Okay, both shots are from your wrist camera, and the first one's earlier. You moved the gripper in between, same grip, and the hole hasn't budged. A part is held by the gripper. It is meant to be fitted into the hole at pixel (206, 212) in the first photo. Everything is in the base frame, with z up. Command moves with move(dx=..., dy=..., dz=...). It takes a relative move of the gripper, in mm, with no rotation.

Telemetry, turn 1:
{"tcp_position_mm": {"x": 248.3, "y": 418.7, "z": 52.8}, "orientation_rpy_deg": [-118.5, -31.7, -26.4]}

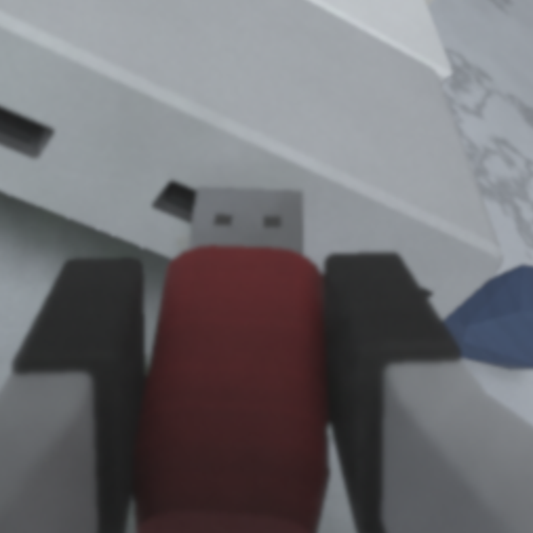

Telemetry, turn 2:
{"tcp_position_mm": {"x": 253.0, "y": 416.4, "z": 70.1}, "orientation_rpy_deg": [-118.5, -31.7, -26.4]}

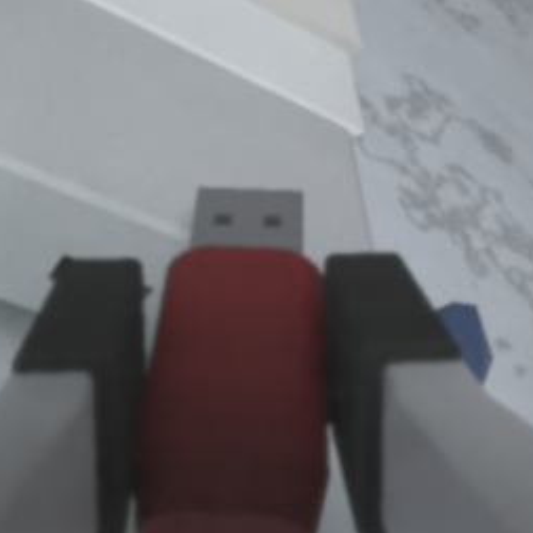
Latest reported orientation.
[-118.5, -31.7, -26.4]

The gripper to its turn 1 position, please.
move(dx=-4.7, dy=2.3, dz=-17.3)
